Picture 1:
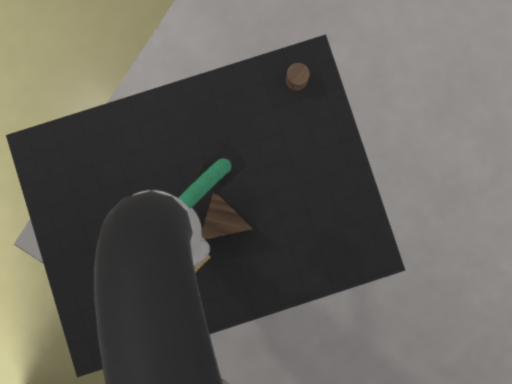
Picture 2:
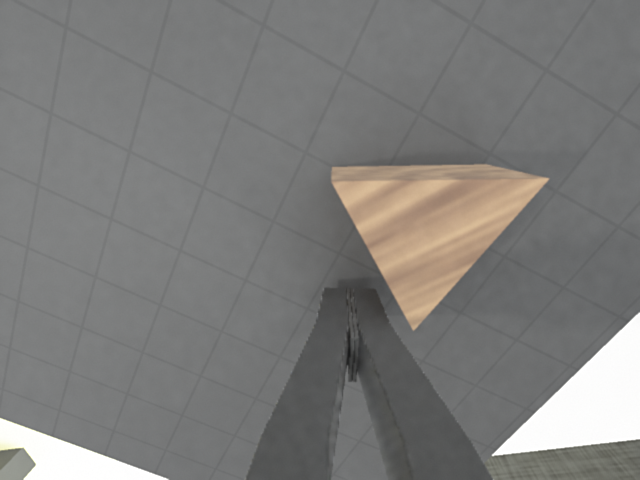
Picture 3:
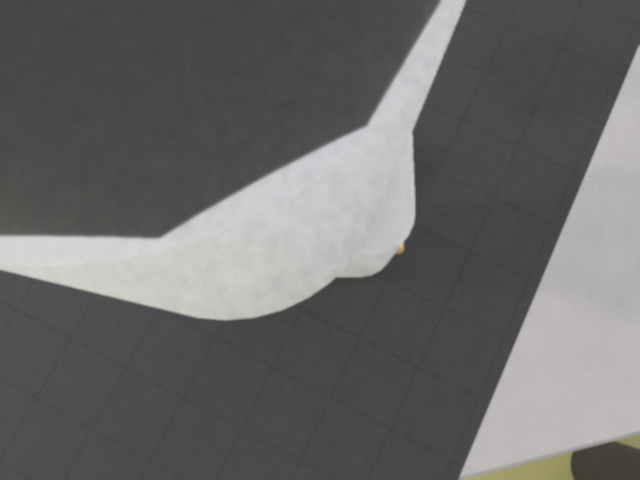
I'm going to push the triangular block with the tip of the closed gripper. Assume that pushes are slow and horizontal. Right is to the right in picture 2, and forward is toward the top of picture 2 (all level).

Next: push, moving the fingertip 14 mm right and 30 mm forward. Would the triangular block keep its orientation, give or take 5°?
No.

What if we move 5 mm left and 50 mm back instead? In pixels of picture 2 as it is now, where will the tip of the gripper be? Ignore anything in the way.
[334, 394]

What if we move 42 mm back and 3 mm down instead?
[345, 379]

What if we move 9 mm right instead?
[368, 307]

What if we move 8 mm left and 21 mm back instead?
[330, 346]
